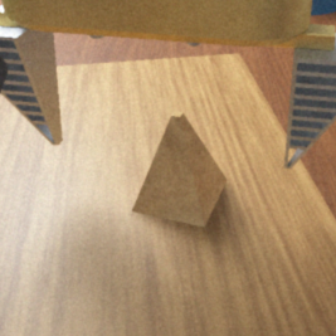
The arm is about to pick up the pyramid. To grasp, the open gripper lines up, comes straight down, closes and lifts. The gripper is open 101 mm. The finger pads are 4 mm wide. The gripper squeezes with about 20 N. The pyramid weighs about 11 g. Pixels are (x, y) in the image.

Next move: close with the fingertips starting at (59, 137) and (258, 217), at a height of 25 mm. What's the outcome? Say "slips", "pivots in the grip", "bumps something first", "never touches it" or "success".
never touches it
